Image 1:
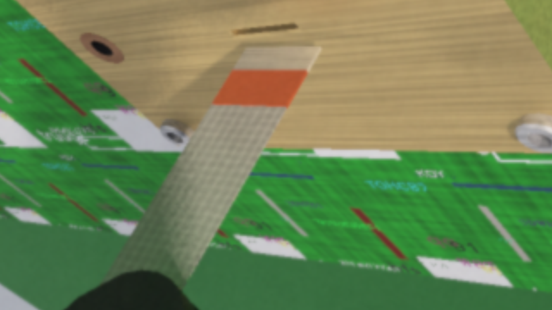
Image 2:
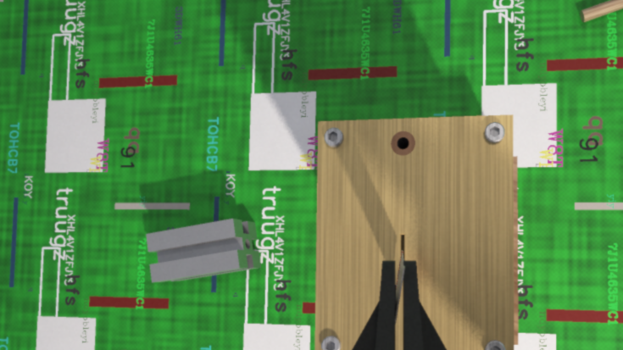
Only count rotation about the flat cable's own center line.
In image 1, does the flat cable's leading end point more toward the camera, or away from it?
Away
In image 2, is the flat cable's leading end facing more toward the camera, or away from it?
Away
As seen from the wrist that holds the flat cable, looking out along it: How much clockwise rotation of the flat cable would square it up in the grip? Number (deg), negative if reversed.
-9
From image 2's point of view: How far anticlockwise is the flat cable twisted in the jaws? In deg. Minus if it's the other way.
-9
